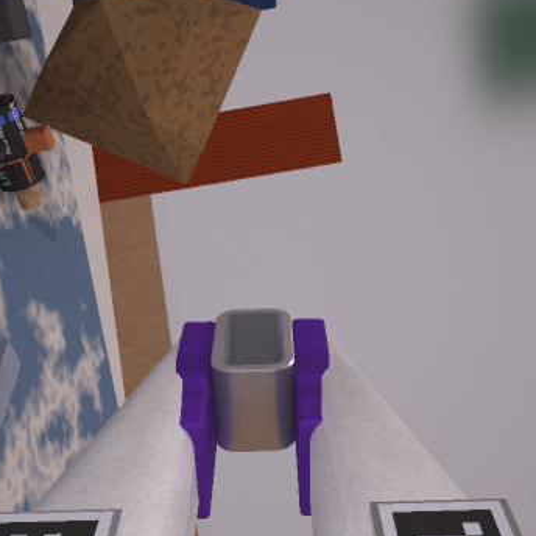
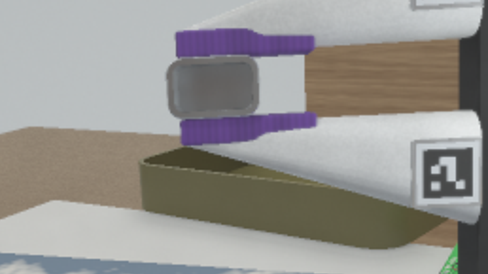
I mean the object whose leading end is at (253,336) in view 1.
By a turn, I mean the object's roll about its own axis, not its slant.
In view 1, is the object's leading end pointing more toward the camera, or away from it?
toward
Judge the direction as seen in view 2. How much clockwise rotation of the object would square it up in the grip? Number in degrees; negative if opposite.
0
